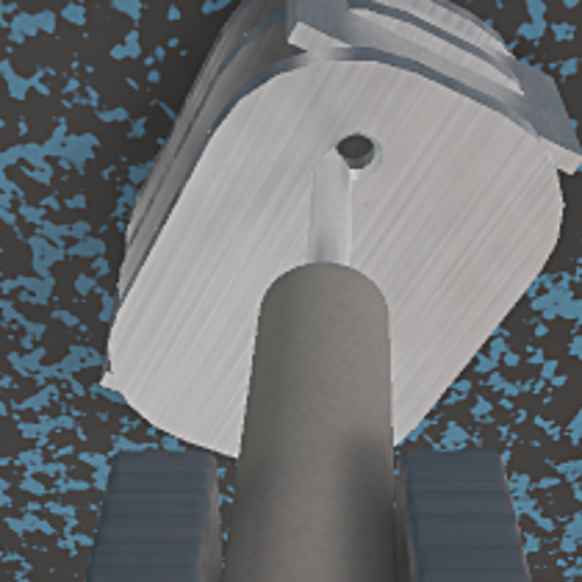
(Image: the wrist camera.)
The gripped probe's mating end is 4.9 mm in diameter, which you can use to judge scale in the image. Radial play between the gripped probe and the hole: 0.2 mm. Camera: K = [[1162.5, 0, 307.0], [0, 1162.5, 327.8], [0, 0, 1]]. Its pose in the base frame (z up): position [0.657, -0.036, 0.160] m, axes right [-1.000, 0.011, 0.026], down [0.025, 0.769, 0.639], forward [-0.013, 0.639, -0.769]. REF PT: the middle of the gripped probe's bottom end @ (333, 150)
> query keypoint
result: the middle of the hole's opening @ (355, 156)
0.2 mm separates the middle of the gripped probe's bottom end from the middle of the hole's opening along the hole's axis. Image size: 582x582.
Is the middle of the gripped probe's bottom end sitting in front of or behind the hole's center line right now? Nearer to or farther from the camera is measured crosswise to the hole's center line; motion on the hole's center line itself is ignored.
In front
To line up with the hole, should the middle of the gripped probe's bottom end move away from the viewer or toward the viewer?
Away
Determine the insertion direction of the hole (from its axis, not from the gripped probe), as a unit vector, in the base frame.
[0.00, 0.00, -1.00]
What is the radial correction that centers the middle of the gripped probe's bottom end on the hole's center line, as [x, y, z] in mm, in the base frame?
[-2.9, 1.0, 0.0]
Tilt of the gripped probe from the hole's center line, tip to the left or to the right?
Right
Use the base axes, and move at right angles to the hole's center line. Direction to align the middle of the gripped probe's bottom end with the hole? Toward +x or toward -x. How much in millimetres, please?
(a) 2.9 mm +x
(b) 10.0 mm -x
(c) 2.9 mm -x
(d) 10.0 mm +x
c
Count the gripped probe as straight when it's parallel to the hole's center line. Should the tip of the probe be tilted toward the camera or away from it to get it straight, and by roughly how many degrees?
Toward the camera, 6.6°
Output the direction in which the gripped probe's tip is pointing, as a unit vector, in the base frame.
[-0.07, 0.11, -0.99]
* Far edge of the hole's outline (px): (357, 173)
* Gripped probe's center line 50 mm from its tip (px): (320, 377)
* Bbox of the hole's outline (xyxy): [335, 138, 375, 173]
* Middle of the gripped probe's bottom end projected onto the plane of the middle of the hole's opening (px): (333, 150)
